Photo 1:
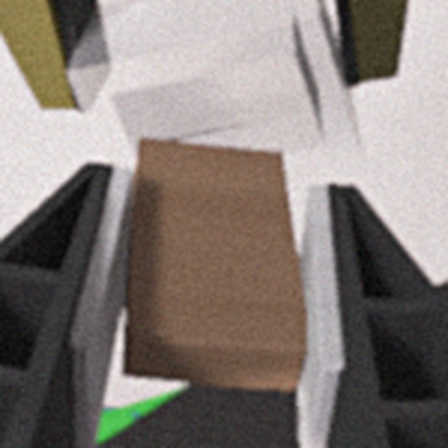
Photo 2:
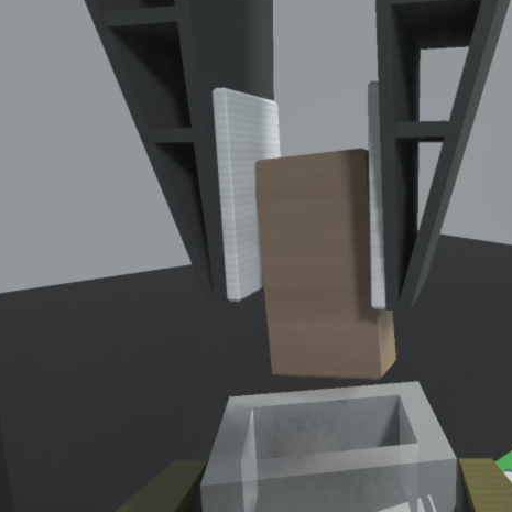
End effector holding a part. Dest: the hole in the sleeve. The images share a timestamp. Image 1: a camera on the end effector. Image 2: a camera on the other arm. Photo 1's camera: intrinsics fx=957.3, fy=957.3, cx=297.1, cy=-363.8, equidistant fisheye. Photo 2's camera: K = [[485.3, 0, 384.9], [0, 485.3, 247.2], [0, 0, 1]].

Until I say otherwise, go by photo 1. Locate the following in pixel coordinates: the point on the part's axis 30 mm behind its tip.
[214, 345]
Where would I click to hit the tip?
[207, 164]
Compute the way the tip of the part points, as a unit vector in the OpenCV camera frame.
[-0.10, -0.14, 0.99]
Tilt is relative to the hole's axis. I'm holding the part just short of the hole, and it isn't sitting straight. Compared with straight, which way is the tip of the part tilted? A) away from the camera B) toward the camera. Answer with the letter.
B
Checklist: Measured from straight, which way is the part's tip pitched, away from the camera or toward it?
The tip is pitched 5° toward the camera.
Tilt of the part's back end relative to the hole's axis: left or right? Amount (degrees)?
Right, 5°
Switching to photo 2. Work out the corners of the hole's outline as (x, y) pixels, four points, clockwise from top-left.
[252, 407], [399, 394], [418, 443], [240, 461]
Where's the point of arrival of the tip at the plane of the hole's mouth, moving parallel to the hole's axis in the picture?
[336, 419]
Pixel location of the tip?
[335, 370]
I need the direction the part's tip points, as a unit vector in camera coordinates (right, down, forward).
[0.07, 0.99, 0.08]
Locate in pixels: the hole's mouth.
[329, 424]
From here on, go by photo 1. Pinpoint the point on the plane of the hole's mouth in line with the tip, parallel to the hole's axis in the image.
[210, 130]
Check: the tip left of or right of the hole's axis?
Left
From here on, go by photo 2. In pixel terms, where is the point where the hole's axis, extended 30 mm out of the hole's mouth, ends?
[322, 232]
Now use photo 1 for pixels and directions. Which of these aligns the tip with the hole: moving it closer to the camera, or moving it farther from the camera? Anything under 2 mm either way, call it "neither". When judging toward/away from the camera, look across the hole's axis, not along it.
neither
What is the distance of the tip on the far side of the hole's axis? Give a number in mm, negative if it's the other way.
+1.4
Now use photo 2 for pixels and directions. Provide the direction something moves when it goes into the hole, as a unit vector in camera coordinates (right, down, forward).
[0.01, 0.98, 0.18]
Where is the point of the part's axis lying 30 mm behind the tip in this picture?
[319, 175]
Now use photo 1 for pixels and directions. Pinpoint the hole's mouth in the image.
[217, 122]
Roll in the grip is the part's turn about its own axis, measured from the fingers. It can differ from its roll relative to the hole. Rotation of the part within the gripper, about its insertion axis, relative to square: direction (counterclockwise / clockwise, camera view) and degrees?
clockwise, 5°
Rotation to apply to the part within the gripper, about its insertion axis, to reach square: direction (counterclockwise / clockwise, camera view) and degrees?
counterclockwise, 5°
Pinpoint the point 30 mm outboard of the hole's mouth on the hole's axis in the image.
[203, 265]
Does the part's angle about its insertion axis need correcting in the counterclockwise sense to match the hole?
Yes.
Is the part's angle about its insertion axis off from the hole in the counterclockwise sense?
No.
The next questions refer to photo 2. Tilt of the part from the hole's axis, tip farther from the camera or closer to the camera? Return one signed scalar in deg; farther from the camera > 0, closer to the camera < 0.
-6
